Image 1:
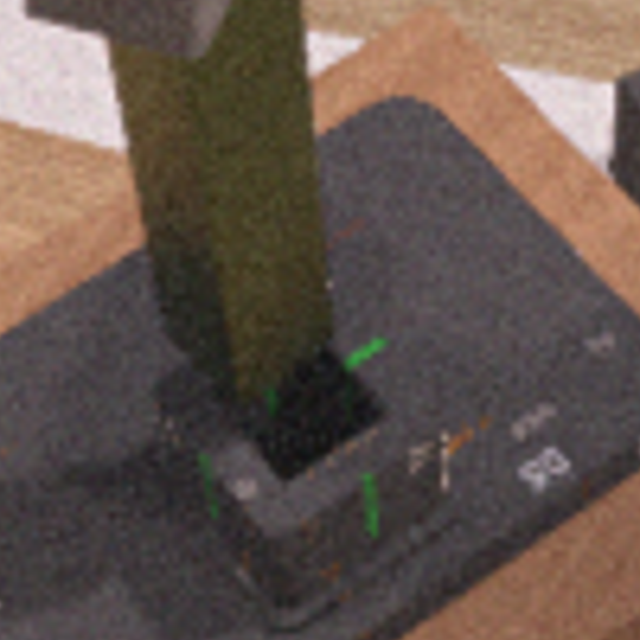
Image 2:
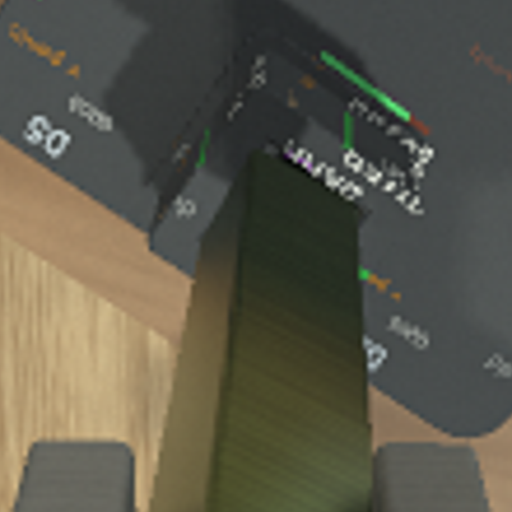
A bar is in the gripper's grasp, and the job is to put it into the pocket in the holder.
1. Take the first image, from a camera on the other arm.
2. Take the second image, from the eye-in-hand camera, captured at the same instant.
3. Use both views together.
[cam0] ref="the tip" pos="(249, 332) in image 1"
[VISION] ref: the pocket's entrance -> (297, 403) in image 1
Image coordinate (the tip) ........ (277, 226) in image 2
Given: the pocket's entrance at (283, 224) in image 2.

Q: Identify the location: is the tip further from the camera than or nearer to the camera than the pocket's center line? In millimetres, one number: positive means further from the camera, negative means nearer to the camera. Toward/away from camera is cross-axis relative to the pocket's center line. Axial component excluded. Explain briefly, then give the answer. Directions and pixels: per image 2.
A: Image 2: tip at (277, 226), pocket at (283, 224)
Image 1: tip at (249, 332), pocket at (297, 403)
Let g be the gap along the axis, d the offset away from image 2's camera, and s the offset to the right in image 2
s ≈ -0.7 mm
In image 2 it looks 0.2 mm out along the axis: 0.32 g + 0.95 d = 0.2
In image 1 it looks 9.0 mm out along the axis: 0.51 g - 0.42 d + 0.75 s = 9.0
Solving: g = 14.8 mm, d = -4.8 mm
Final answer: -4.8

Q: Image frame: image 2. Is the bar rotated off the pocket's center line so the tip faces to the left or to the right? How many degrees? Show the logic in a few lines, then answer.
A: Tip at (277, 226)
50 mm back along its center line: (266, 397)
If it were straight, that would be at (266, 397)
The difference has a component of 0.0 px to the left
At about 10.35 px/mm, that's 0.0 / 10.35 = 0.0 mm
Its back end leans asin(0.0 / 50) = 0° that way
Final answer: 0°
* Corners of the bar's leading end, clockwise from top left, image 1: (161, 331), (255, 257), (338, 333), (243, 410)
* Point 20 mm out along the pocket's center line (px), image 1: (286, 316)
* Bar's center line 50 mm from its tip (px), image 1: (209, 70)
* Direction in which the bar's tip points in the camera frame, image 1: [-0.05, 0.46, 0.89]
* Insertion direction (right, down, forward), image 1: [-0.05, 0.46, 0.89]
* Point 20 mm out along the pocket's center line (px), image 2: (280, 278)
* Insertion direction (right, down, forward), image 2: [0.00, -0.49, 0.87]
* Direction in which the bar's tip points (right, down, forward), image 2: [0.00, -0.49, 0.87]
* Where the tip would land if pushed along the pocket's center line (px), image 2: (280, 189)
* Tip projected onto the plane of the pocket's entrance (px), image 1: (259, 395)
